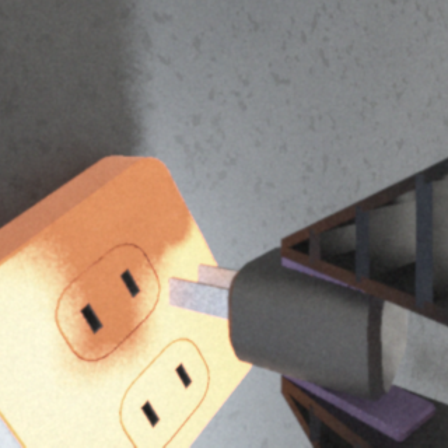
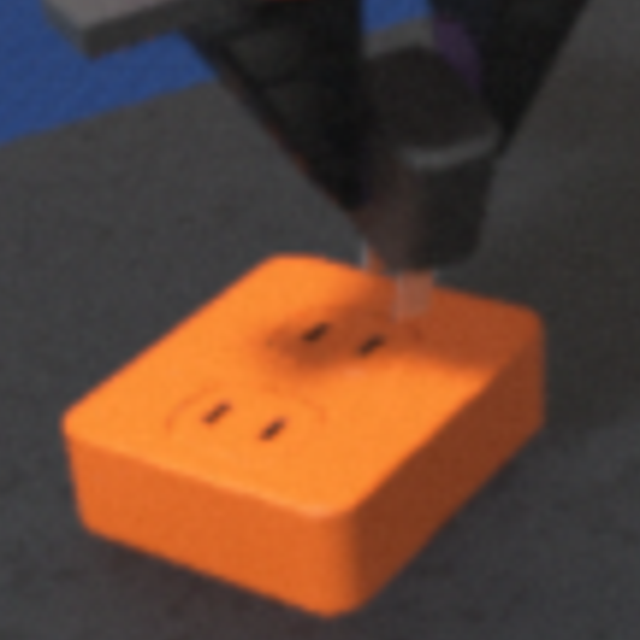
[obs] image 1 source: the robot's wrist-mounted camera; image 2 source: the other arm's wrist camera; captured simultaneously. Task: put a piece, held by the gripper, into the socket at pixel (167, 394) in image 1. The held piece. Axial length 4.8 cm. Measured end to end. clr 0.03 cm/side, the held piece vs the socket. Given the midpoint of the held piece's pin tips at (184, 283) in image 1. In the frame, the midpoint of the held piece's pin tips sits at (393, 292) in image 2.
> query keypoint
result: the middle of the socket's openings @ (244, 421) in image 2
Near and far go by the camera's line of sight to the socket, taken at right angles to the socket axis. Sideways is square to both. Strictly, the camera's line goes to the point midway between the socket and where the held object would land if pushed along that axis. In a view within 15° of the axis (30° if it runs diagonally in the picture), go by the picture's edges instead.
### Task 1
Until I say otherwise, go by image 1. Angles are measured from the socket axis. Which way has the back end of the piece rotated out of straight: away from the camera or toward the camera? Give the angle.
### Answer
Away from the camera, 17°
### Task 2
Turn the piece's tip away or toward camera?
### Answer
away
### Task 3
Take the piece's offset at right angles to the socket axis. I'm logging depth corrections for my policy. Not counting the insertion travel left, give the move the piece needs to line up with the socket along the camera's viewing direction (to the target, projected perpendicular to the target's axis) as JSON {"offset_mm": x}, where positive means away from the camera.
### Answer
{"offset_mm": 23.5}
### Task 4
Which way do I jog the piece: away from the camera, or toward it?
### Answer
away
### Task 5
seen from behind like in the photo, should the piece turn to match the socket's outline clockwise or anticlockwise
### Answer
anticlockwise
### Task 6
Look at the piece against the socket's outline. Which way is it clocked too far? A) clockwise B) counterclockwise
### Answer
A
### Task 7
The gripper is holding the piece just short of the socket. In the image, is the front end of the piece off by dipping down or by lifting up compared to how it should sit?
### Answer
down
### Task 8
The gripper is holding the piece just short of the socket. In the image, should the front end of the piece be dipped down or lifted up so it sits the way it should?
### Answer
up
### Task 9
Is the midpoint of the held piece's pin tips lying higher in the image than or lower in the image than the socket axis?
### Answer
higher
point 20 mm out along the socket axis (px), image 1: (215, 431)
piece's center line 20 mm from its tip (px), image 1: (259, 298)
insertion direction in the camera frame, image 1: [-0.59, 0.06, 0.81]
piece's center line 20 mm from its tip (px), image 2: (404, 215)
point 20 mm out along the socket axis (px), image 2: (233, 328)
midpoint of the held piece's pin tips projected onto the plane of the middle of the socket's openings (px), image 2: (397, 358)
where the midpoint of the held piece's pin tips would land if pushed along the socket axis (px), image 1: (153, 270)
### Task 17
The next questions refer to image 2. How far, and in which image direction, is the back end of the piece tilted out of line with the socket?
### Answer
7° to the right
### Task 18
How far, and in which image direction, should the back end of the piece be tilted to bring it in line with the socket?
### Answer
7° to the left
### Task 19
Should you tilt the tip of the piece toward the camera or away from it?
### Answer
toward
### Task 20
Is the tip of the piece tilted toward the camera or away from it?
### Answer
away
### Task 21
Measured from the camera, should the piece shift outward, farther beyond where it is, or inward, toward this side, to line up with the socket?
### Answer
Inward
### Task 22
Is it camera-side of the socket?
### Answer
No.
